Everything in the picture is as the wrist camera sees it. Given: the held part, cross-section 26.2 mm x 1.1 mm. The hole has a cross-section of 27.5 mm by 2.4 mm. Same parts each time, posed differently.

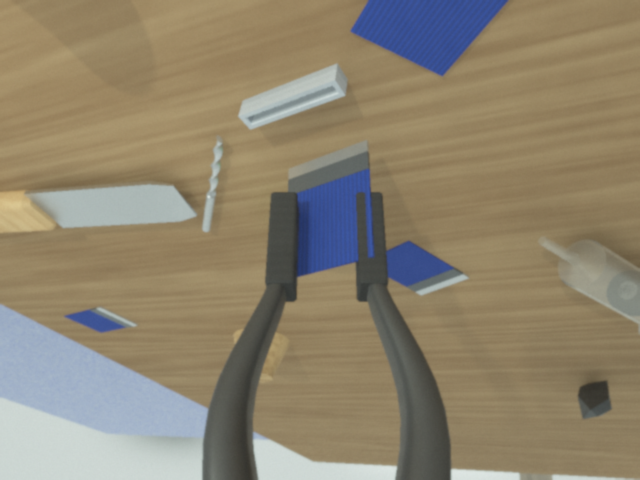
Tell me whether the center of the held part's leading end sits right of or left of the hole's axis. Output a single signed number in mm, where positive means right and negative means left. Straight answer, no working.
12.6

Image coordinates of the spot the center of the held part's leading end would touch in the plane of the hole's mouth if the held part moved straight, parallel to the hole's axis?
(327, 152)

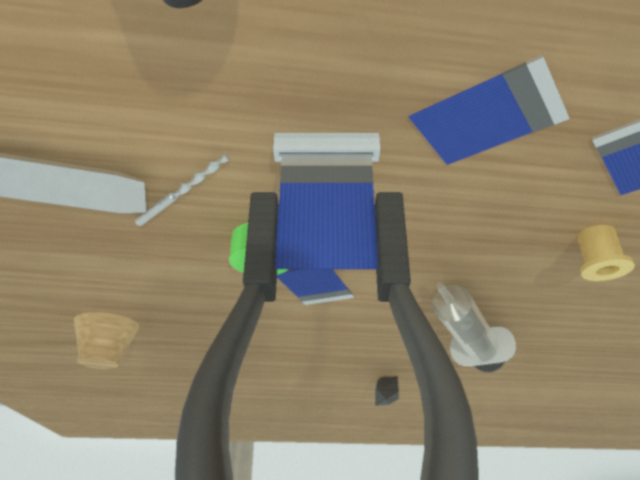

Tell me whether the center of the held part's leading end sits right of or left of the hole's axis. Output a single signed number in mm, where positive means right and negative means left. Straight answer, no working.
0.0

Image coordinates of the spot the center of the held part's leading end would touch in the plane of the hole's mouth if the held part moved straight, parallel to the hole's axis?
(326, 155)

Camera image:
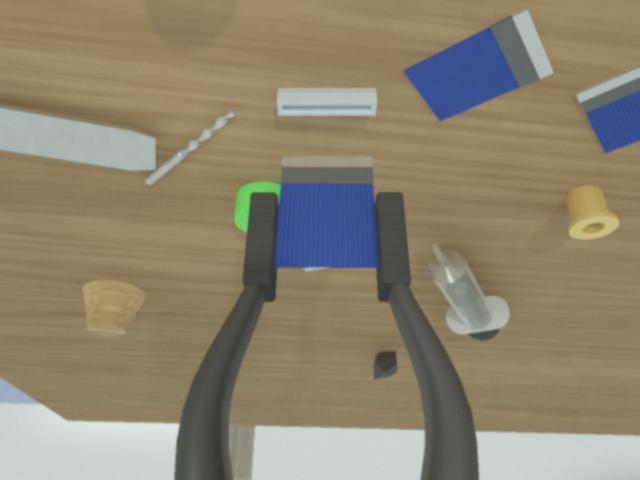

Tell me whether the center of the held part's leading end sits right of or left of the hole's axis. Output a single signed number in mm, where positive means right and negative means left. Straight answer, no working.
0.1

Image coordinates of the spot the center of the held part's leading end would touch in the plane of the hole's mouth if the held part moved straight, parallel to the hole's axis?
(327, 109)

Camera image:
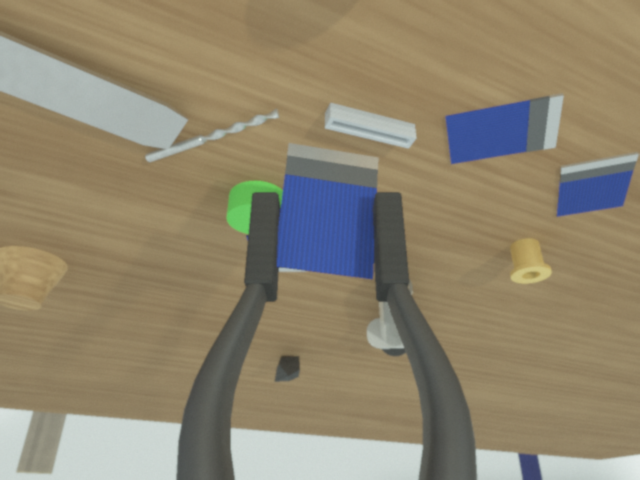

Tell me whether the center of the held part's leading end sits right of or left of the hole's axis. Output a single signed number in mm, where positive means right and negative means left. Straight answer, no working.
-11.7

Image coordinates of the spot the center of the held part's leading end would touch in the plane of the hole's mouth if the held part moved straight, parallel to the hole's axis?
(333, 101)

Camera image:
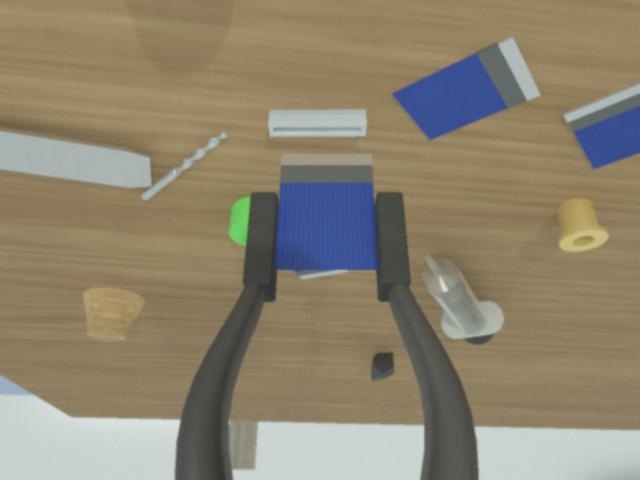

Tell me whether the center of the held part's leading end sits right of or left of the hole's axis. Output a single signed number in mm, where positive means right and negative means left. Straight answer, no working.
2.8

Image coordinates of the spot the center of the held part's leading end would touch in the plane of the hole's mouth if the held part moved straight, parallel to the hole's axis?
(326, 116)

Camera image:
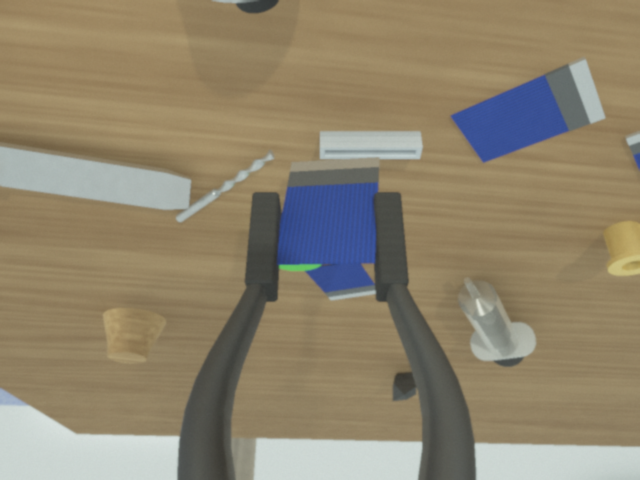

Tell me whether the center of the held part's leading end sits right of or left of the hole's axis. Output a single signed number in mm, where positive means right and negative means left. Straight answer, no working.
-10.7

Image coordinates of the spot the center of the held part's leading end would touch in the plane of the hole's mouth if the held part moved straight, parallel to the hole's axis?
(334, 148)

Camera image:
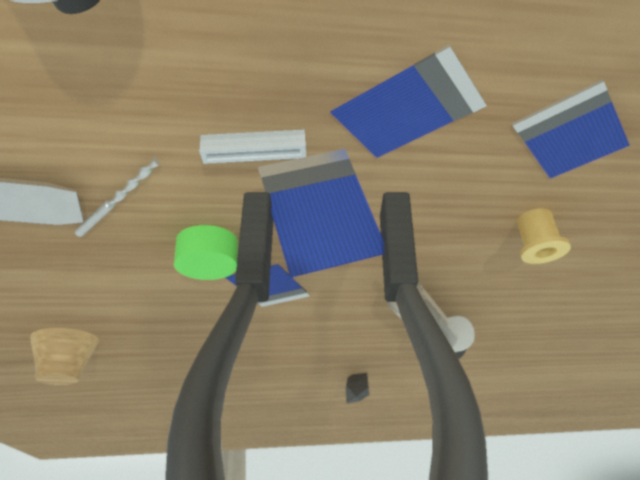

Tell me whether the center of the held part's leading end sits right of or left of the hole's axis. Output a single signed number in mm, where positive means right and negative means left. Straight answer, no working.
14.1

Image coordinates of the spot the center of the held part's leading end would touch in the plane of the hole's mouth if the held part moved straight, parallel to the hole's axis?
(301, 150)
